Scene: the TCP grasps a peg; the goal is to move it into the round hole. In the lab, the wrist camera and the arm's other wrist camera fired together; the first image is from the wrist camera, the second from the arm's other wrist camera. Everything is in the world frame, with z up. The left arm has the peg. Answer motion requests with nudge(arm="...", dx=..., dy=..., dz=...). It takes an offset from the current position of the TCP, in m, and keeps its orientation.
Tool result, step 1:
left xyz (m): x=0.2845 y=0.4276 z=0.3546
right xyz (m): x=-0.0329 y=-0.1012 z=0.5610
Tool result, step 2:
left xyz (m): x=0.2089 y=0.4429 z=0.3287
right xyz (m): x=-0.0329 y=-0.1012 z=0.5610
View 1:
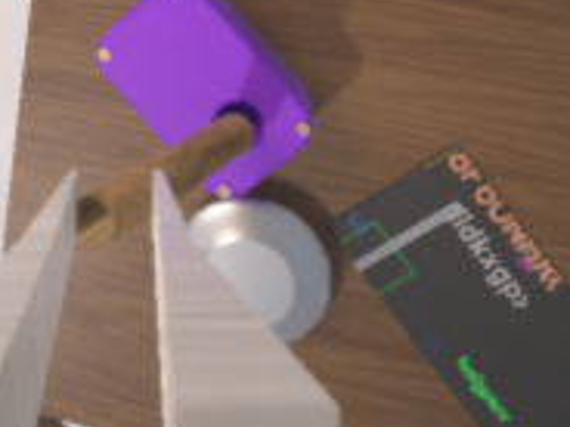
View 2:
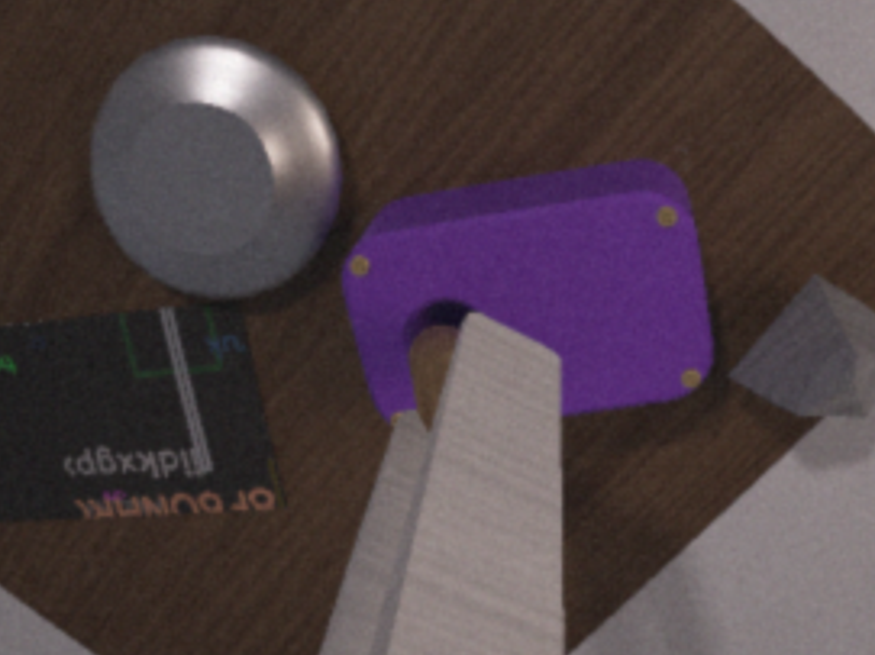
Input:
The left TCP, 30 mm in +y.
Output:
nudge(arm="left", dx=0.0000, dy=0.0300, dz=0.0000)

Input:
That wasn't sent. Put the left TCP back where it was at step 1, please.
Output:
nudge(arm="left", dx=0.0756, dy=-0.0153, dz=0.0259)
